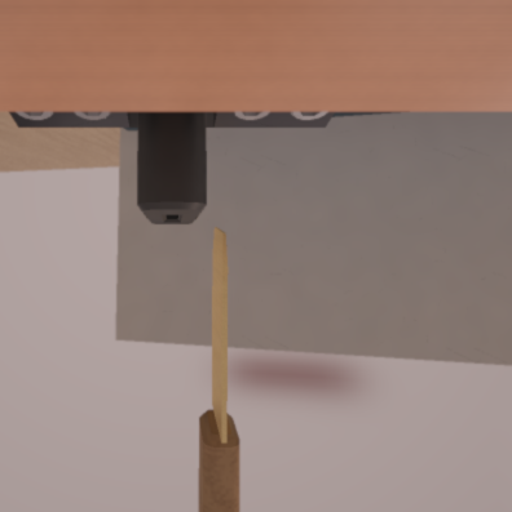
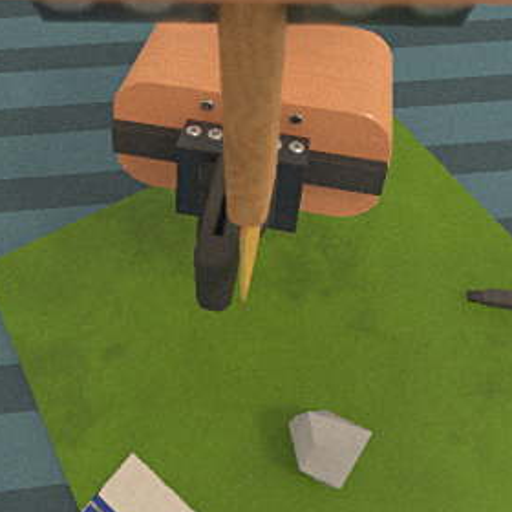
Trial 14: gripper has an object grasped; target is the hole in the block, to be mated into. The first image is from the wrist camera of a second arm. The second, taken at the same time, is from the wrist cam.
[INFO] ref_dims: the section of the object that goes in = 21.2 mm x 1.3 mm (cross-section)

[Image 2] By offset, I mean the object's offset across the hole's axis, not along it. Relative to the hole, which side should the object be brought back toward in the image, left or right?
Left
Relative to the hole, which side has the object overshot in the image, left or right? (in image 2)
Right
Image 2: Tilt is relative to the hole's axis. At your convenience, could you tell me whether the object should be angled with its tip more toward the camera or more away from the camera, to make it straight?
Toward
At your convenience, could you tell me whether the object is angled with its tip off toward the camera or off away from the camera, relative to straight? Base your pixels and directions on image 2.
Away
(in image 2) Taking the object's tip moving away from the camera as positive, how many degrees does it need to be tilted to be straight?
-6.9°
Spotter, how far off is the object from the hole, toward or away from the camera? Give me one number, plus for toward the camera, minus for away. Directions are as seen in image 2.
+24.0 mm
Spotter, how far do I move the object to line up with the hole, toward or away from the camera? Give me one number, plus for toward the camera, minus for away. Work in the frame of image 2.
-24.0 mm
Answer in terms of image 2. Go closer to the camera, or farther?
Farther.
